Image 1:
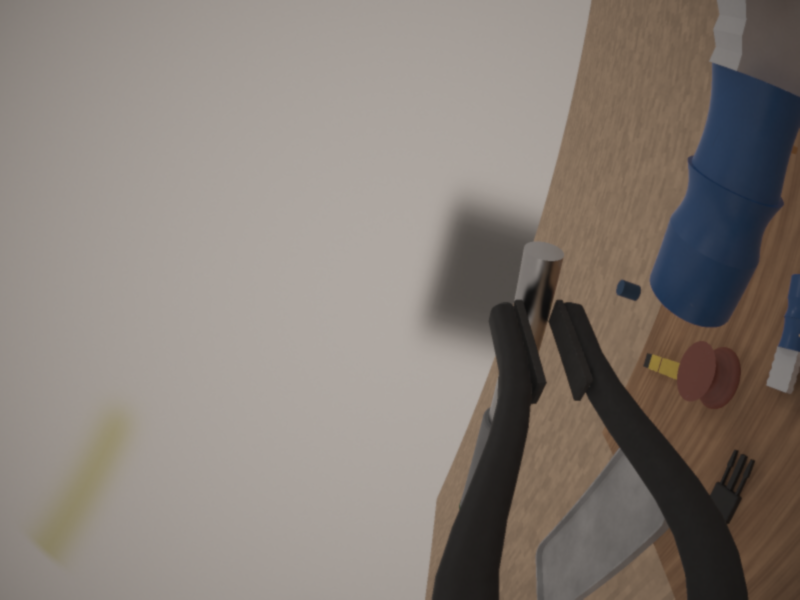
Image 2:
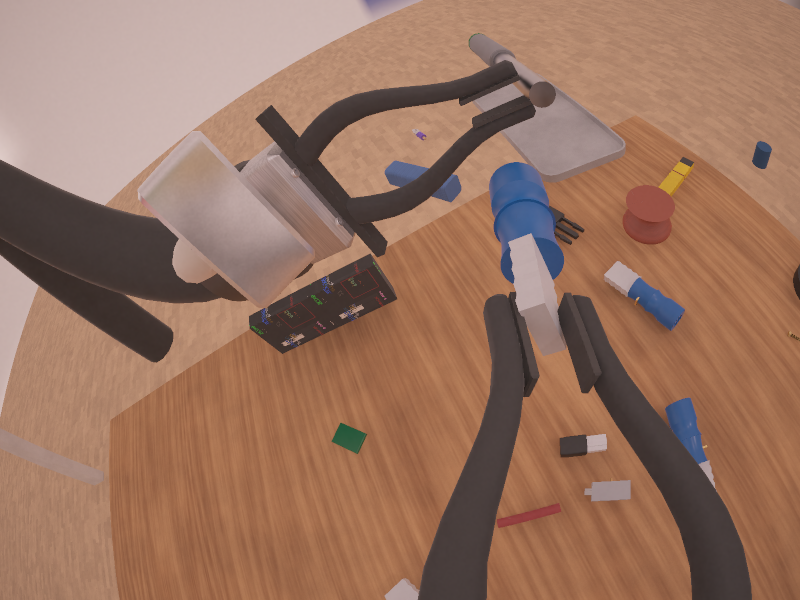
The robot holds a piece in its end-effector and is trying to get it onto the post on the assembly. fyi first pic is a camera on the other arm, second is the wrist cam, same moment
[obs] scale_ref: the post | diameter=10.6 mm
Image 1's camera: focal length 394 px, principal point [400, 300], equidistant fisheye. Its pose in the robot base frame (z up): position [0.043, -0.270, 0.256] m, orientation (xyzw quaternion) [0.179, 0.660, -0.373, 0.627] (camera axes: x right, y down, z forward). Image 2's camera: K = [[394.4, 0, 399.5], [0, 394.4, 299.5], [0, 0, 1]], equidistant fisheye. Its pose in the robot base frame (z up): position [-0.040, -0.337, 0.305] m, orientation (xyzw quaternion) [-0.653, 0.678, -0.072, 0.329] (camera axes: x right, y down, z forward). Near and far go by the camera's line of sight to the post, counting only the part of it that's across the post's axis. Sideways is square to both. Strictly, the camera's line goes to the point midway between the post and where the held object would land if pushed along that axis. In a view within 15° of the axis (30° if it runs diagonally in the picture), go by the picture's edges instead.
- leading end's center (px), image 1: [691, 294]
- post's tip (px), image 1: [544, 250]
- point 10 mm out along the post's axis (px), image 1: [550, 214]
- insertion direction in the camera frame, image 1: [0.00, 0.82, 0.57]
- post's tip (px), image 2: [542, 94]
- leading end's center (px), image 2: [515, 186]
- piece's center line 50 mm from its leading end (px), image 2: [532, 265]
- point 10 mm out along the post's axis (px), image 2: [551, 102]
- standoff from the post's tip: 4.1 mm
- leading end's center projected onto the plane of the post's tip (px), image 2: [513, 181]
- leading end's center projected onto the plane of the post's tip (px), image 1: [684, 309]
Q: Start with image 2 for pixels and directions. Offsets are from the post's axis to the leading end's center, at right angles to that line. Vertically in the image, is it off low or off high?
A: Low
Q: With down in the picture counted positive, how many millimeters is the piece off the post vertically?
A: 38.2 mm
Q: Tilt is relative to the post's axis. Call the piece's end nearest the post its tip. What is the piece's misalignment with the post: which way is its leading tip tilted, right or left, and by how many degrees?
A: Right, 6.7 degrees
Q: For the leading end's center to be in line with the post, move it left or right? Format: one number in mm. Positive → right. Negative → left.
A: 6.0
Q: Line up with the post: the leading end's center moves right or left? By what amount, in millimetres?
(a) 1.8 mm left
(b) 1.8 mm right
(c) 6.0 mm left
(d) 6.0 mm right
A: d
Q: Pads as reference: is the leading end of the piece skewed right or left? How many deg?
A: right, 6.8°
